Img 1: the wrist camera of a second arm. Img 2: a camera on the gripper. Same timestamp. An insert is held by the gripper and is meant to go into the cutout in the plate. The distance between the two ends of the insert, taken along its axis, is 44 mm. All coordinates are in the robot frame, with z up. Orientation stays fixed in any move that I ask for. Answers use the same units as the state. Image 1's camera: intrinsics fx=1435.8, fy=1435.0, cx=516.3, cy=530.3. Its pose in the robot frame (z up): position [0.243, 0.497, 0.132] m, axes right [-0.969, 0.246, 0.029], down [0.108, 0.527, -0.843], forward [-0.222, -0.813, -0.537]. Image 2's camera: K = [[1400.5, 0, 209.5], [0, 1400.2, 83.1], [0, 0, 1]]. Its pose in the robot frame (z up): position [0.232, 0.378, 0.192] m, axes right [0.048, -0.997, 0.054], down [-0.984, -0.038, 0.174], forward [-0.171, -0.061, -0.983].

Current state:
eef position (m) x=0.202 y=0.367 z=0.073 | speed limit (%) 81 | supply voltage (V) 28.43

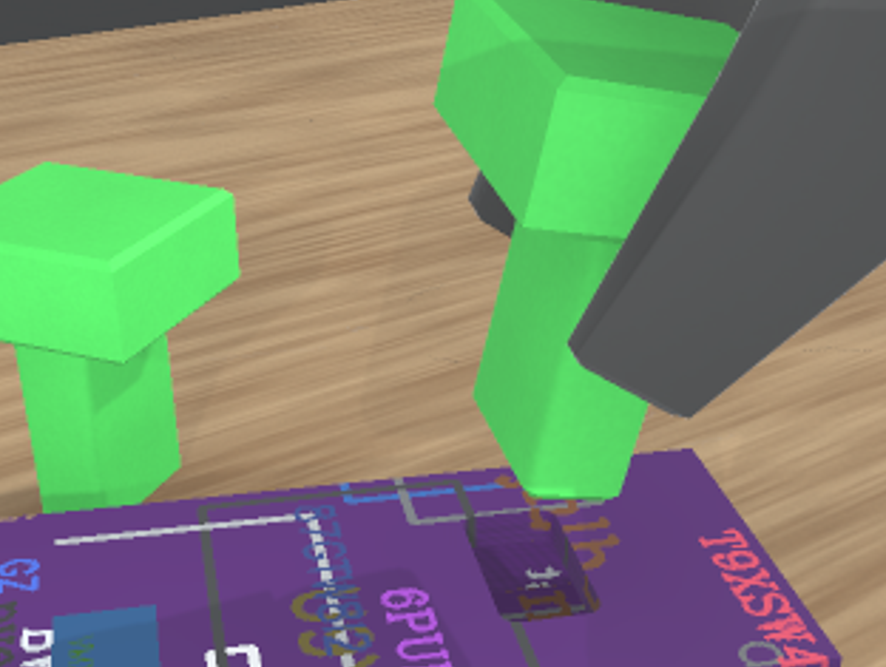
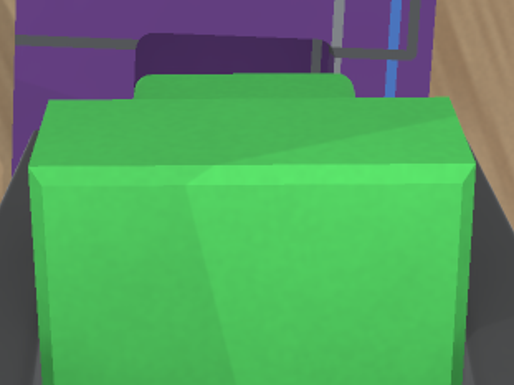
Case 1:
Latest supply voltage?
28.43 V
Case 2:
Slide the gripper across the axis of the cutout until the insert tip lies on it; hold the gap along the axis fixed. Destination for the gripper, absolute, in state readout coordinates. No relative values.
x=0.203 y=0.367 z=0.073
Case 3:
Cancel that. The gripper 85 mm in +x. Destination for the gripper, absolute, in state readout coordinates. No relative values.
x=0.287 y=0.367 z=0.073
